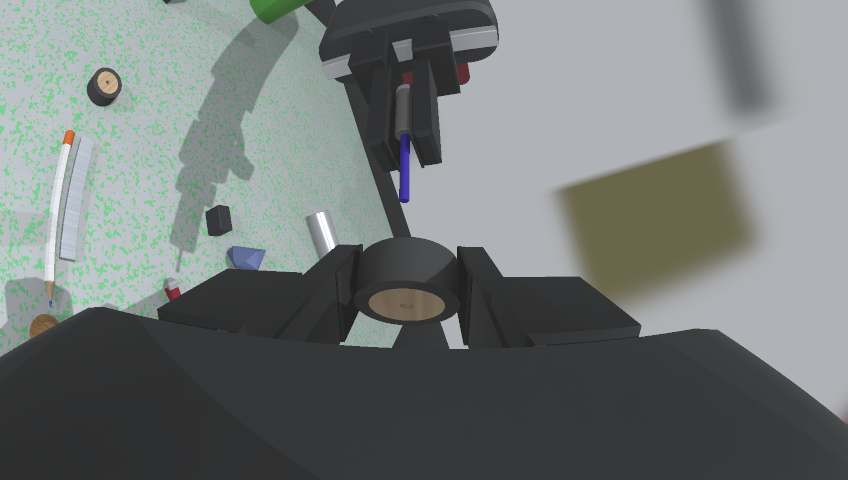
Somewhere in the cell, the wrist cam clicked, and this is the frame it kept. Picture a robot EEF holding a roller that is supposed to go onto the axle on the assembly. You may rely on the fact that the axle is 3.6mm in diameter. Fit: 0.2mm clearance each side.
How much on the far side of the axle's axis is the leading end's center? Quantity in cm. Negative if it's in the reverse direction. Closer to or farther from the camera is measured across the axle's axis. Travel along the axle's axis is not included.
0.1
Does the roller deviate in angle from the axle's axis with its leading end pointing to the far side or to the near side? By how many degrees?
far side, 11°
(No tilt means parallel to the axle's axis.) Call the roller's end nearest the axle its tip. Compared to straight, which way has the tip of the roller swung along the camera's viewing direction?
Away from the camera
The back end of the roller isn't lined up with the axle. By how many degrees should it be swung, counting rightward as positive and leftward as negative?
+3°
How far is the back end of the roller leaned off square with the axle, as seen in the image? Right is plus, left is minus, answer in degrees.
-3°
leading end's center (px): (408, 264)
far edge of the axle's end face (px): (404, 203)
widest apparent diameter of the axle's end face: 11 px
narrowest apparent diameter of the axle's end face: 6 px
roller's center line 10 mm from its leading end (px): (407, 293)
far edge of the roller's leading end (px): (408, 287)
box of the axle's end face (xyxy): [399, 198, 409, 203]
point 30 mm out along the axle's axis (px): (404, 286)
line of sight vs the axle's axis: 58°
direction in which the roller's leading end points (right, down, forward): [0.02, -0.81, 0.59]
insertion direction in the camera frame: [-0.02, -0.91, 0.42]
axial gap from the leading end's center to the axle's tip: 2.3 cm
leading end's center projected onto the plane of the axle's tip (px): (408, 202)
